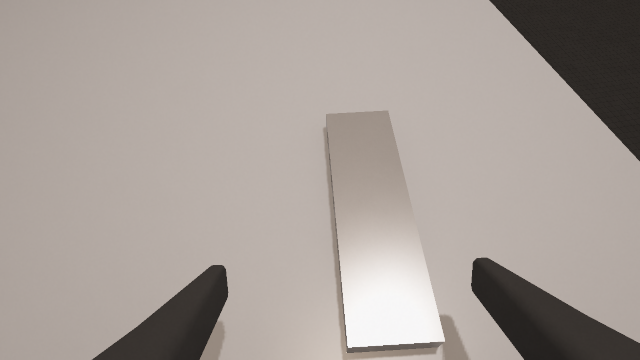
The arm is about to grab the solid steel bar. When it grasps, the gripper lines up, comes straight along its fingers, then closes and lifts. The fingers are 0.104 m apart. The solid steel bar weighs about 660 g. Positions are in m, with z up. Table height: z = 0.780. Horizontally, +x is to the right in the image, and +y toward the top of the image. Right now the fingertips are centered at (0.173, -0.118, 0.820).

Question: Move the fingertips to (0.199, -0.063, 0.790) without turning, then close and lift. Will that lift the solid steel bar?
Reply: Yes.

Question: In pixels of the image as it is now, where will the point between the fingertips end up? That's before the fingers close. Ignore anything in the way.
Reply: (388, 204)
